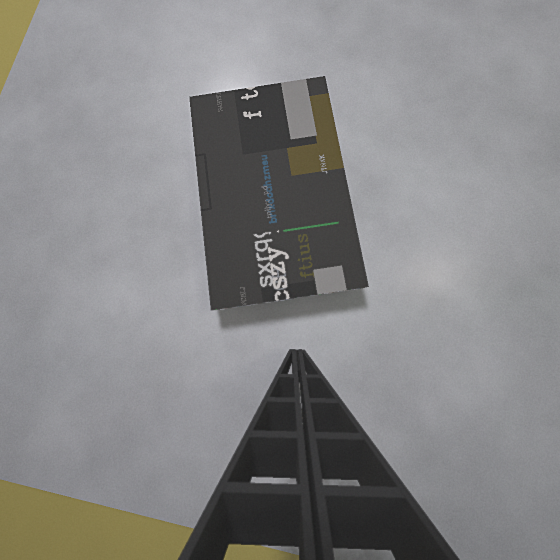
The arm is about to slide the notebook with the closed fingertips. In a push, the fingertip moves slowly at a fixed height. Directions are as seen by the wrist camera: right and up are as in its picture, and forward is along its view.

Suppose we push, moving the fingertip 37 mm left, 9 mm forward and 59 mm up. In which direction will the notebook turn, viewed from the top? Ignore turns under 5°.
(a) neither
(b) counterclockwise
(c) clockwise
c

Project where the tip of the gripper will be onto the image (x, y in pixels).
[228, 243]

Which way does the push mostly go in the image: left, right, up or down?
up

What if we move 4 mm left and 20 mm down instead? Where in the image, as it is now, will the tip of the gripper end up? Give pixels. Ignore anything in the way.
[288, 393]
